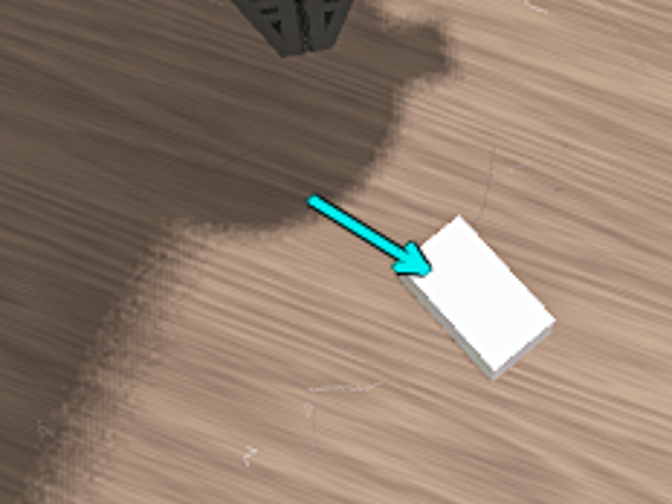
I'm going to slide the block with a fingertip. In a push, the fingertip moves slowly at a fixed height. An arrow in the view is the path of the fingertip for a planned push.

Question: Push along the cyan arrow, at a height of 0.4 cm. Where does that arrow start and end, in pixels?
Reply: From [313, 200] to [424, 269]

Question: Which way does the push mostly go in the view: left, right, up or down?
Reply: right

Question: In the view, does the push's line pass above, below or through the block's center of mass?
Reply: Through it

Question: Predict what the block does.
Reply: It slides along with almost no turn.
